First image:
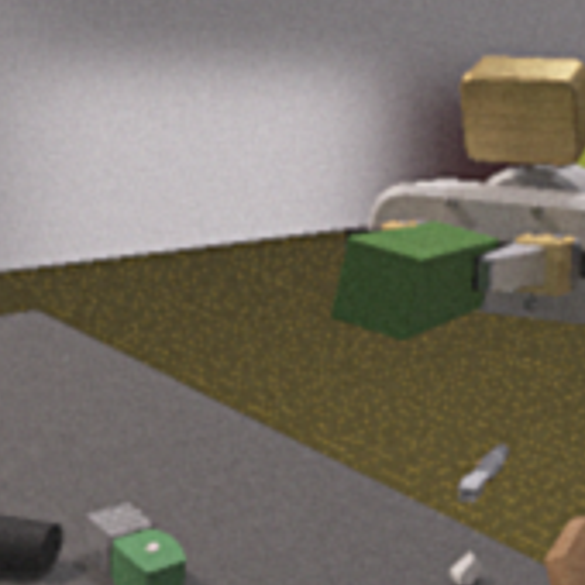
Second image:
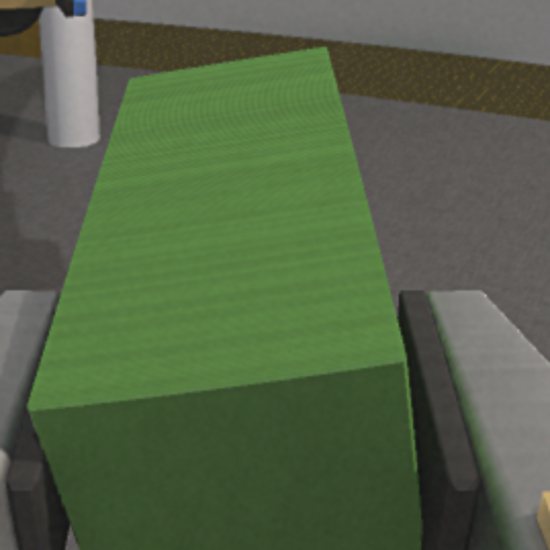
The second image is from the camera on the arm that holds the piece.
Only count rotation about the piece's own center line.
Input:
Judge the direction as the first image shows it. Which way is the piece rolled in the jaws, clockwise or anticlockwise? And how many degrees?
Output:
Clockwise, 10°
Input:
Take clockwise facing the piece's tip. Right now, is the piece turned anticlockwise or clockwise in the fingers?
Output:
Clockwise
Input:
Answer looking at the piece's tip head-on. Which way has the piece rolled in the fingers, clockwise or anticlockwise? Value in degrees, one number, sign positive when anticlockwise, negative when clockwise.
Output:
-10
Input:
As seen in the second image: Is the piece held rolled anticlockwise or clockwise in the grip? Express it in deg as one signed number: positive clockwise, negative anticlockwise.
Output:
-10
